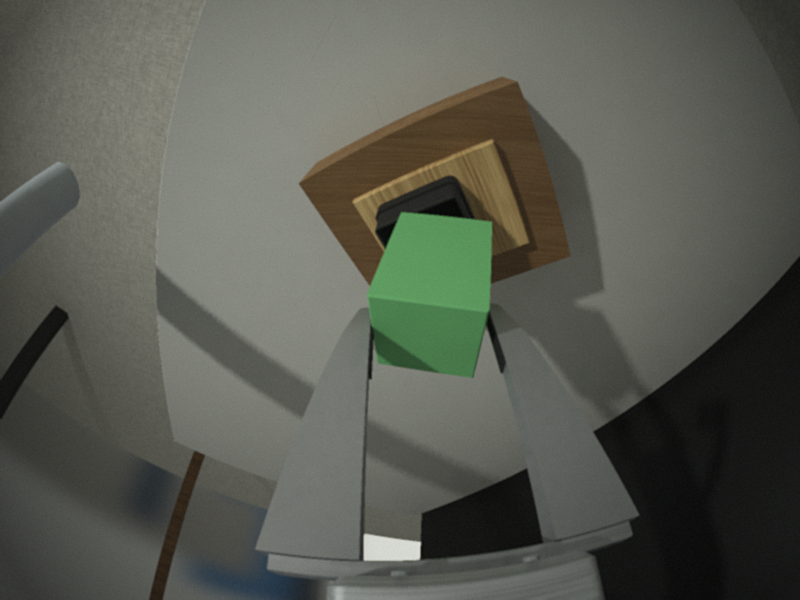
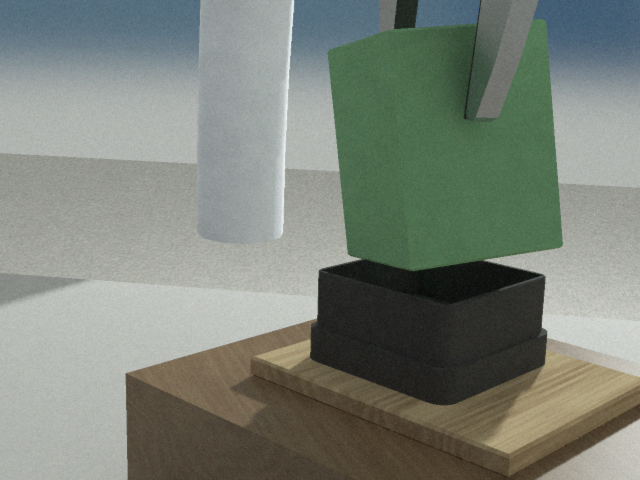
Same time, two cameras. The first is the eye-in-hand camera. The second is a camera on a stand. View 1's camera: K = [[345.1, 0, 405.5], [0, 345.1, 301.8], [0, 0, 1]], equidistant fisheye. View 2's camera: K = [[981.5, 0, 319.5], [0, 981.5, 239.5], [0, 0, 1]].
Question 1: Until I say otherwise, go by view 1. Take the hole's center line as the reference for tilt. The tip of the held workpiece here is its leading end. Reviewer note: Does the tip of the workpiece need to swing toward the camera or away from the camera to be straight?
The tip needs to swing 4.0° away from the camera.
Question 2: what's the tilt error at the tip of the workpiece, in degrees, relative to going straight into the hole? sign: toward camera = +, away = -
+4.0°
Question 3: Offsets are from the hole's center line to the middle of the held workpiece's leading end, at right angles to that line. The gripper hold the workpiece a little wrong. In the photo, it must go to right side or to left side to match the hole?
Left side
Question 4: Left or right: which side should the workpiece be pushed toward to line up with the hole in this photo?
left
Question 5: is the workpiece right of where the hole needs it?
yes
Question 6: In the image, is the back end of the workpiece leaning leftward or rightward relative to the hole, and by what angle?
Leftward, 9.1°
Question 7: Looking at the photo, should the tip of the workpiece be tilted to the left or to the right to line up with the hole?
To the left.
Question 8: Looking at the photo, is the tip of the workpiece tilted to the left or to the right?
To the right.
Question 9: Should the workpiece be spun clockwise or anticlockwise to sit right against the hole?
anticlockwise
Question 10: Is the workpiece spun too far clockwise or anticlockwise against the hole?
clockwise
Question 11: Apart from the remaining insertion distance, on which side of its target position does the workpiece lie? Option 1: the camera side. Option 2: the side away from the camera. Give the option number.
1
